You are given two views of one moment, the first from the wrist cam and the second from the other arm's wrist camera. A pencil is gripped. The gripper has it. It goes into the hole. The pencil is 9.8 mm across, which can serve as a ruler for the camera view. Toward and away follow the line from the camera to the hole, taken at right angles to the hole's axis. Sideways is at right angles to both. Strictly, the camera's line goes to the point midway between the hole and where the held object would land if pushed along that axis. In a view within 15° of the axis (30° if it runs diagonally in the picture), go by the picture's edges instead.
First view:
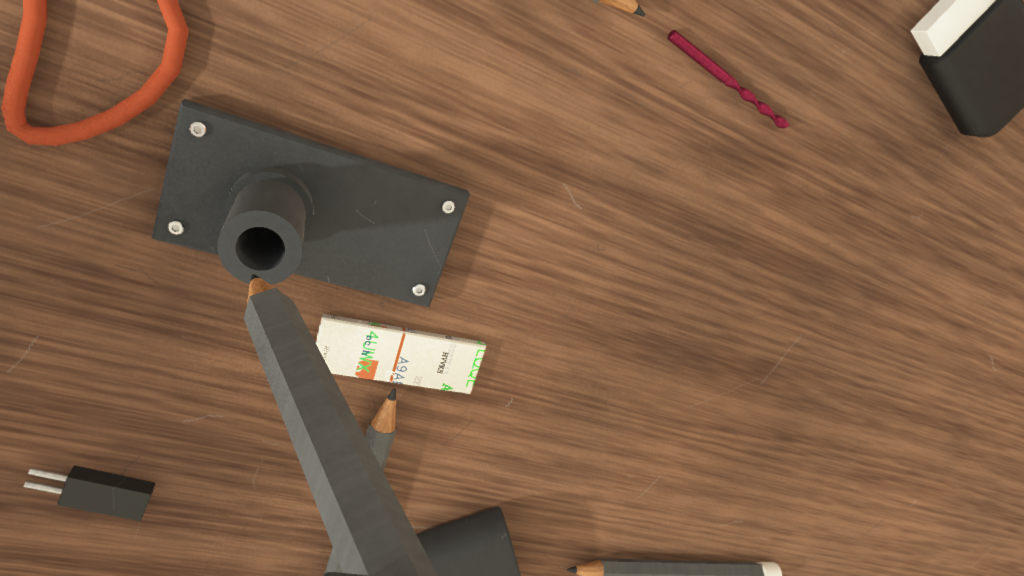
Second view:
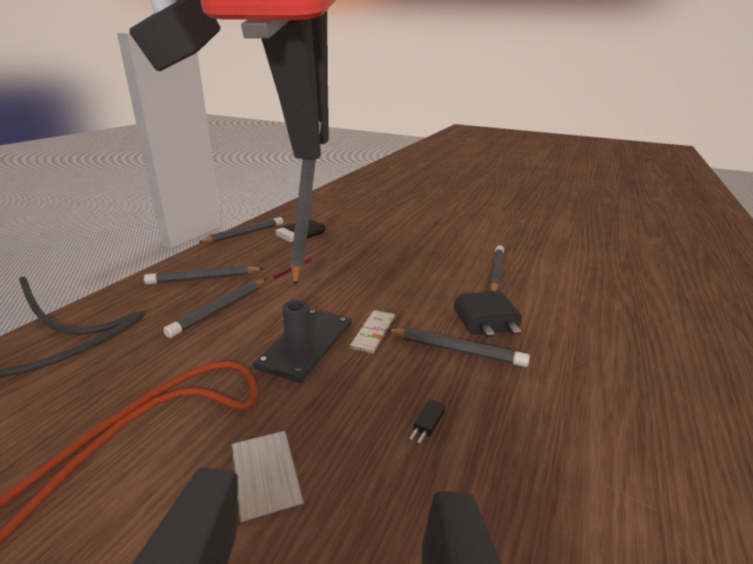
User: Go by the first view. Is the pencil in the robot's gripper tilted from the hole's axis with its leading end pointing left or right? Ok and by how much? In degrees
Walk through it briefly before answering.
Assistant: Leading end at (253, 276)
50 mm back along its center line: (317, 416)
If it were straight, that would be at (220, 402)
The difference has a component of 98.9 px right
At about 6.91 px/mm, that's 98.9 / 6.91 = 14.3 mm
Its rear end leans asin(14.3 / 50) = 17° that way, so its leading end points left
Final answer: left, 17°
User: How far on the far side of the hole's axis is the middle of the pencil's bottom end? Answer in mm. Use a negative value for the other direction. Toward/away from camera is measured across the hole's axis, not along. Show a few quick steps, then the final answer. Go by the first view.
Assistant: The first view: leading end at (253, 276), hole at (260, 249)
The second view: leading end at (294, 285), hole at (295, 306)
Let g be the gap along the axis, d the offset away from the first view's camera, and s the offset to the right in the first view
s ≈ 0.1 mm
In the first view it looks 6.0 mm out along the axis: 0.34 g + 0.94 d = 6.0
In the second view it looks 14.2 mm out along the axis: 0.86 g - 0.28 d + 0.43 s = 14.2
Solving: g = 16.6 mm, d = 0.4 mm
Final answer: 0.4
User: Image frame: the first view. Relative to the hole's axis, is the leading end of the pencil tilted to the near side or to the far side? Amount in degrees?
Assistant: near side, 1°
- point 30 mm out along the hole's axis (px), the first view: (246, 300)
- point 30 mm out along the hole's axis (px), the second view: (293, 268)
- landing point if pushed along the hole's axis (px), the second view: (296, 306)
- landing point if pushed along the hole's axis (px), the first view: (260, 250)
